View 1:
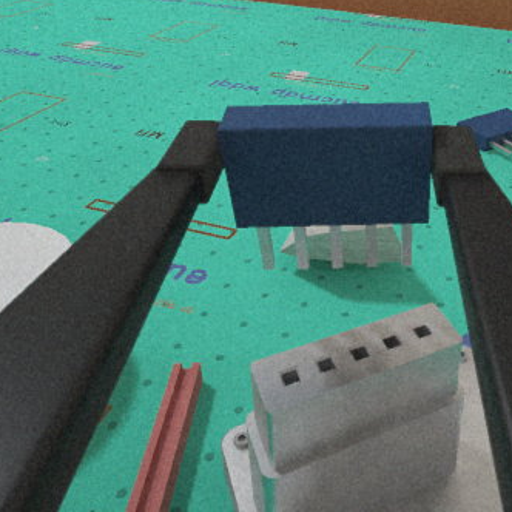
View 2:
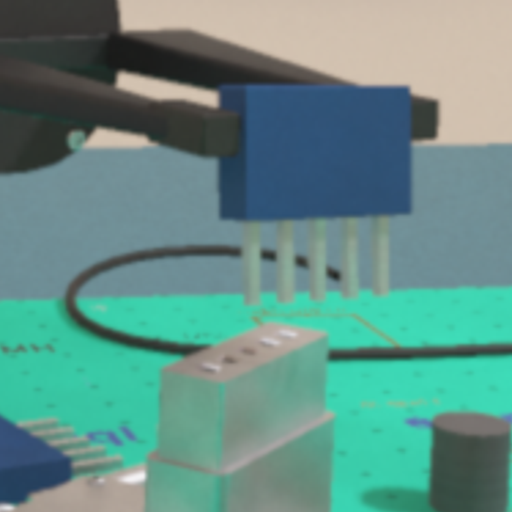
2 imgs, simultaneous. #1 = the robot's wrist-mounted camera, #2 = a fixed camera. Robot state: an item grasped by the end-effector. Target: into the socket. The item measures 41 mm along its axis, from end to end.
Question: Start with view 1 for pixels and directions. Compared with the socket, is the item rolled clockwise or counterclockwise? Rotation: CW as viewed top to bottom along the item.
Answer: Clockwise
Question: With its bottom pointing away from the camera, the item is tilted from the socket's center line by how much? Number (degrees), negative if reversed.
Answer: 8
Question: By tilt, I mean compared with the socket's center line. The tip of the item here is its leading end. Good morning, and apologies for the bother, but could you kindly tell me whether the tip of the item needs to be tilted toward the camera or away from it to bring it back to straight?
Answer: Toward
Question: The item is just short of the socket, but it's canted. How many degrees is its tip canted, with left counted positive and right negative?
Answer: -3°
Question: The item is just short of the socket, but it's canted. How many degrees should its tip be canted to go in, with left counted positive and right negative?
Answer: +3°
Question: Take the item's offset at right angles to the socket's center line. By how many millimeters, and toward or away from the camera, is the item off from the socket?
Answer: 14.5 mm away from the camera.
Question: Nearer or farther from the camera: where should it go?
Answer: nearer
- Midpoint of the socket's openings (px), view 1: (360, 351)
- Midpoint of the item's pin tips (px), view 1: (338, 264)
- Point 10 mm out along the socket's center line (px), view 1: (360, 317)
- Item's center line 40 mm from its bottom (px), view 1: (327, 120)
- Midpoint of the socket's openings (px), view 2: (247, 350)
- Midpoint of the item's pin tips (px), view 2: (317, 300)
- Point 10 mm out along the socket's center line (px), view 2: (249, 300)
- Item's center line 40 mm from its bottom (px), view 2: (316, 92)
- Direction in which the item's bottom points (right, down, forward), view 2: [0.00, 1.00, -0.07]
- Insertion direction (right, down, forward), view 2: [-0.04, 1.00, 0.07]
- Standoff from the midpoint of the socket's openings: 12.8 mm
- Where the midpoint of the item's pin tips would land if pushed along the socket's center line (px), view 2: (314, 365)
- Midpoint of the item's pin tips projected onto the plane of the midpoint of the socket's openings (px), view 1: (338, 306)
